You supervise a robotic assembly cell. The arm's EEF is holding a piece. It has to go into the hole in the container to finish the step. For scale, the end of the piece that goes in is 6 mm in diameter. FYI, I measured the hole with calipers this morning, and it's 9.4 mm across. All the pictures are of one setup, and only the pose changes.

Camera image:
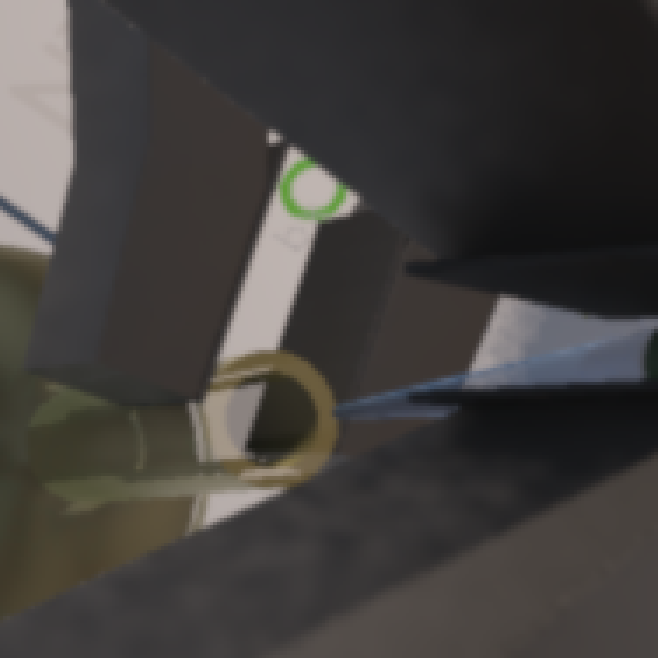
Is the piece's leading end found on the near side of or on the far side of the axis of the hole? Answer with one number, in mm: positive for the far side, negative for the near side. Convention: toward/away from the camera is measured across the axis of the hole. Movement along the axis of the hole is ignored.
+1.4
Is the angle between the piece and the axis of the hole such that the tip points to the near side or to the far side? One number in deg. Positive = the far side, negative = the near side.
-0.1
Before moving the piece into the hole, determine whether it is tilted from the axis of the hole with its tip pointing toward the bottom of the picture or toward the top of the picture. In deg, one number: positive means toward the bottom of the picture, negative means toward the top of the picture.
-0.1
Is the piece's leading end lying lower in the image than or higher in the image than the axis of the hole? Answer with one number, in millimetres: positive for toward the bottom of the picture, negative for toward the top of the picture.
+0.2
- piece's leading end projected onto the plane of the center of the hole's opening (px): (286, 419)

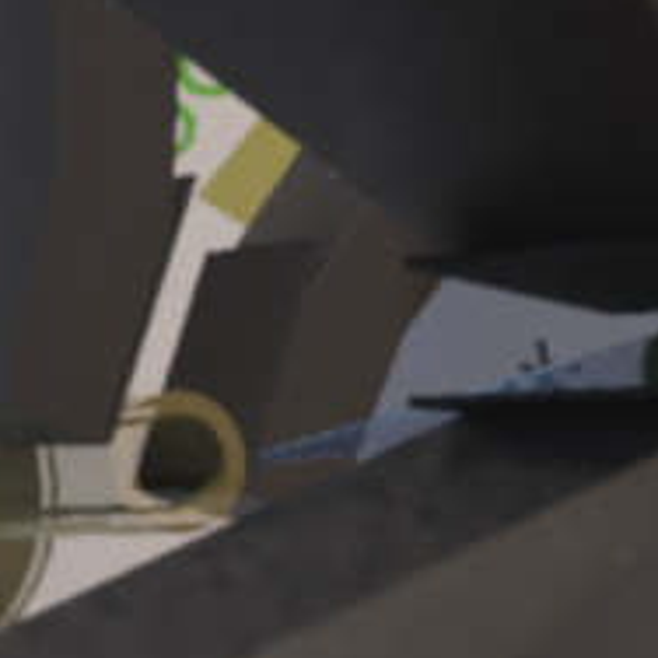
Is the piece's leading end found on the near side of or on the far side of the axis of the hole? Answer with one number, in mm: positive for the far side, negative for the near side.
+0.7
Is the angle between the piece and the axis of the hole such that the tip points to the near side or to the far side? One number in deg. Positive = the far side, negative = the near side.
-0.5
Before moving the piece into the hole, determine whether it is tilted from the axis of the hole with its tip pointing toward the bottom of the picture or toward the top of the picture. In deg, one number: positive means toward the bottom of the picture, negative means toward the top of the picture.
+3.8
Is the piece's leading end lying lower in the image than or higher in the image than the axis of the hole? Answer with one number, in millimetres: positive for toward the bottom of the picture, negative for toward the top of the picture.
+0.3
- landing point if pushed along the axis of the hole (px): (188, 464)

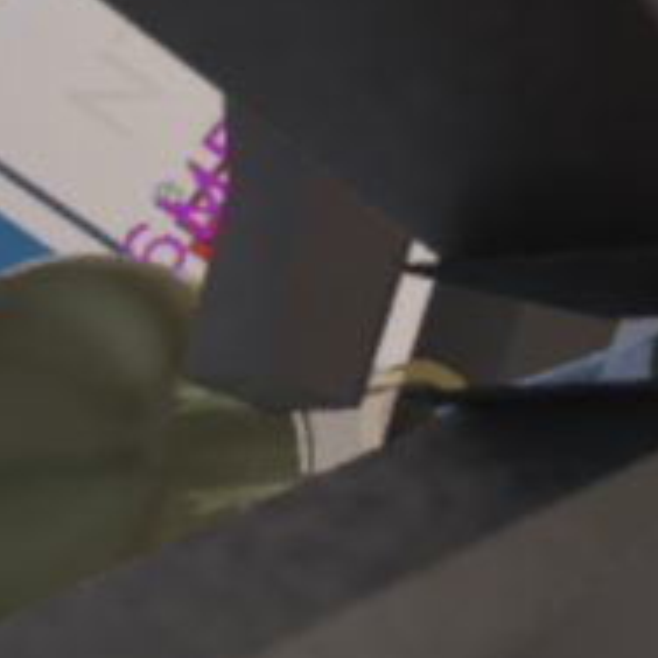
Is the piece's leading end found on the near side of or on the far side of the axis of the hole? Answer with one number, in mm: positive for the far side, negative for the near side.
-4.6
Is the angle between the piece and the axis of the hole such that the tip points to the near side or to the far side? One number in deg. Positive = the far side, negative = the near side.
+9.2
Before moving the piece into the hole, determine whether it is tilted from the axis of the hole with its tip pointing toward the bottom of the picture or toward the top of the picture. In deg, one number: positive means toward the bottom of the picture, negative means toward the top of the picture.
+1.4
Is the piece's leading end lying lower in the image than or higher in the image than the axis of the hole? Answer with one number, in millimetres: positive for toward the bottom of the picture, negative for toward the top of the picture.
-0.6
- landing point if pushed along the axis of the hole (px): (379, 424)

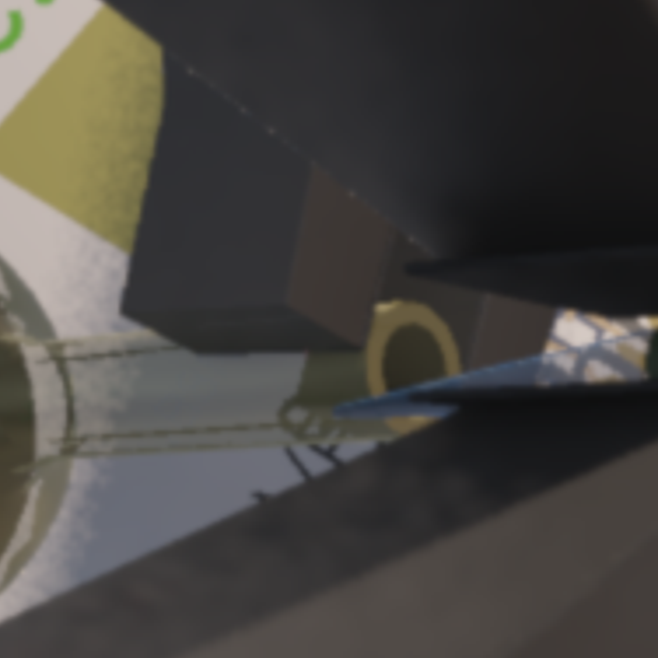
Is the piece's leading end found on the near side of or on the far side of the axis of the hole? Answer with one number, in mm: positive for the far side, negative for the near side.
-12.4
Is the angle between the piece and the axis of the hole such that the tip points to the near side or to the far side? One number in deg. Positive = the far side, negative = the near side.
+20.5
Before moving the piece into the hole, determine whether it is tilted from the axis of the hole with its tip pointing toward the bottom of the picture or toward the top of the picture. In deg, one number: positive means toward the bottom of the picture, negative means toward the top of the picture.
+1.9
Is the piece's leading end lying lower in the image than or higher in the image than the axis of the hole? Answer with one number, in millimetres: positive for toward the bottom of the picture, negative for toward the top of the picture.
+3.4
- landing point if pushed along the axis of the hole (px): (327, 413)

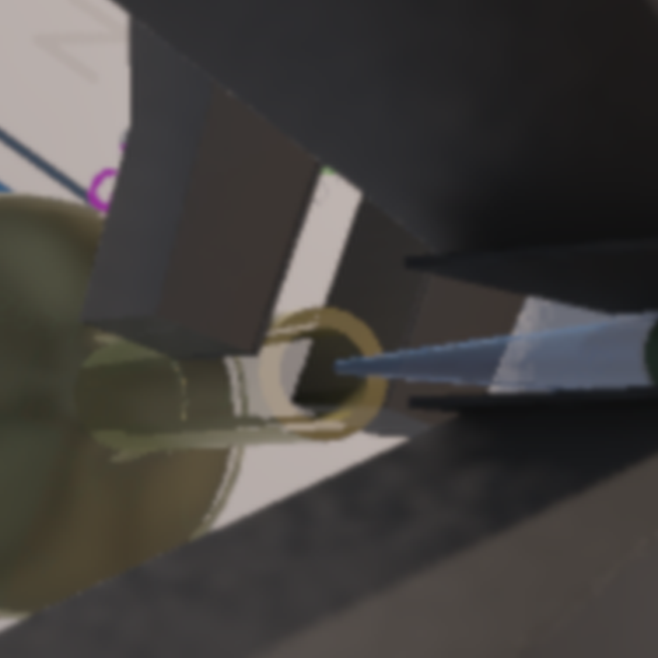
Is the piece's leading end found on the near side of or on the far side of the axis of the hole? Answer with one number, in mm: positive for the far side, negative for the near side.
-4.5
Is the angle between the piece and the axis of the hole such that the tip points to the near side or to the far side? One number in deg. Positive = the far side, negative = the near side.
+0.4
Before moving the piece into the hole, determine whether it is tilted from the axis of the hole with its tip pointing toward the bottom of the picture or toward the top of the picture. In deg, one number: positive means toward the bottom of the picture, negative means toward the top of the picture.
-2.1
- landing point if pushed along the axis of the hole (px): (281, 374)

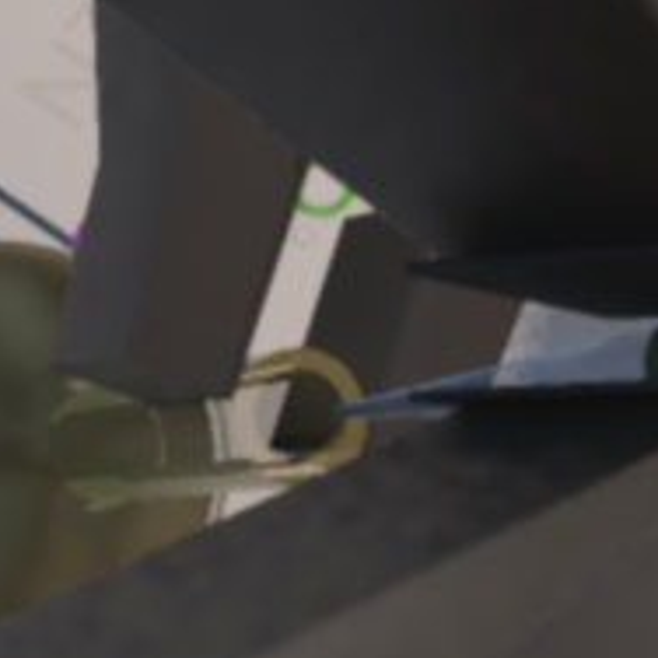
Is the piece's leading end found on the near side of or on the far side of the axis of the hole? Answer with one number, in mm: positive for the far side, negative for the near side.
0.0
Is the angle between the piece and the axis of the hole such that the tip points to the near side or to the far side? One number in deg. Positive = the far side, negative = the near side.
0.0
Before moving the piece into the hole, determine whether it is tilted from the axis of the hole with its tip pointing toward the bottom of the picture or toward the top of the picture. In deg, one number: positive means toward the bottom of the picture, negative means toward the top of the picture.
0.0
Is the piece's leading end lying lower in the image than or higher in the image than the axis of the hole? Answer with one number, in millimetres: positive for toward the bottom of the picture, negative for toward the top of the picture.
0.0
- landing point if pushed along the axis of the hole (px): (301, 417)

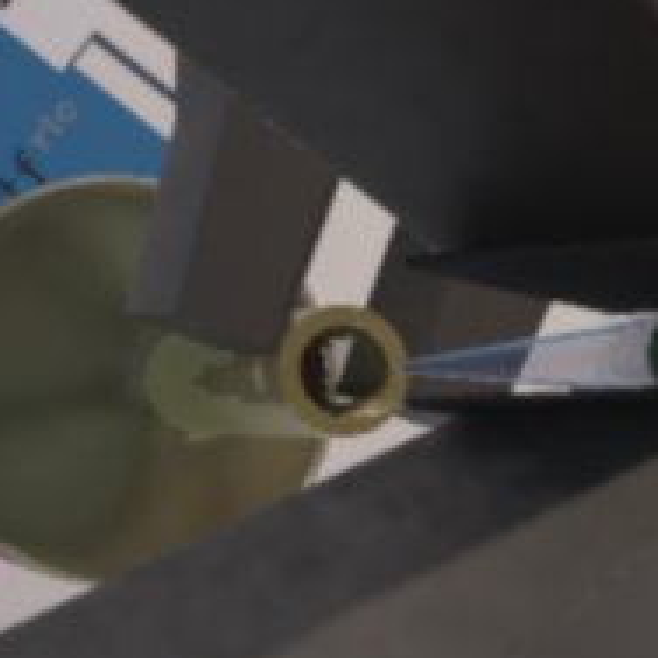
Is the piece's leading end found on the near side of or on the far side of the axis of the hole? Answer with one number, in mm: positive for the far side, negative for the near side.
+1.2
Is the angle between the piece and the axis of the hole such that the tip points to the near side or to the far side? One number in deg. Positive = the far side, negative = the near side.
0.0
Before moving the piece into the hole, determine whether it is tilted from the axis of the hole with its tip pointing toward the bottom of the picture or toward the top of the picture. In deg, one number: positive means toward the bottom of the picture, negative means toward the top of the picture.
-0.4
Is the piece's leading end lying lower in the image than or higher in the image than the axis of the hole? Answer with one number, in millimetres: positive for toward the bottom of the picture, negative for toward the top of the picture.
+0.1
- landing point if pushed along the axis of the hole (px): (356, 370)

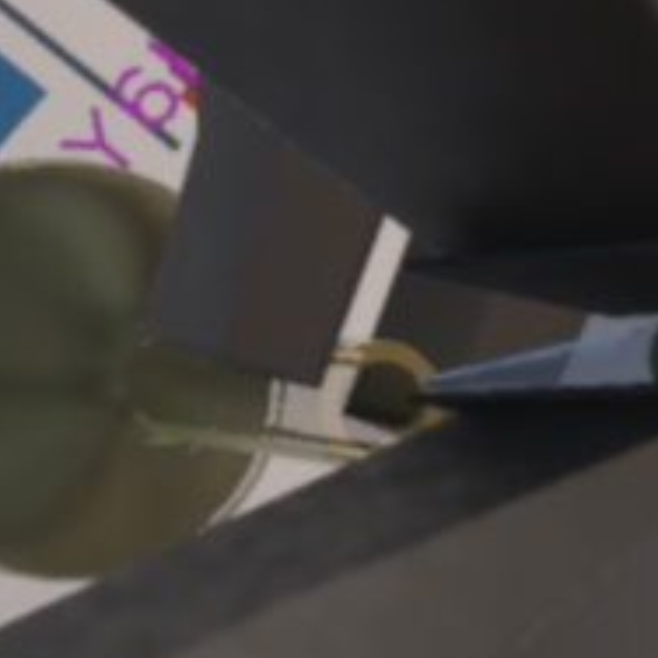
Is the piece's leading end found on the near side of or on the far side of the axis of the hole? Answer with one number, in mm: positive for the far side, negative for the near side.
-1.1
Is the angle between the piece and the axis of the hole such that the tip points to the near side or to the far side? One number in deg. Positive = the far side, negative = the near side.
+8.9
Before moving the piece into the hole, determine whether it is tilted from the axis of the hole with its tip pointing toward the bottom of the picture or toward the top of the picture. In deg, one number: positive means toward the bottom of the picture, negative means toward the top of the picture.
+3.4
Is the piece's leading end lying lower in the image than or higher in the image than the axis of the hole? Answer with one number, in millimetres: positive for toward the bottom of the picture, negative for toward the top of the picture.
-2.7
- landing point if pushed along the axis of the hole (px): (375, 379)
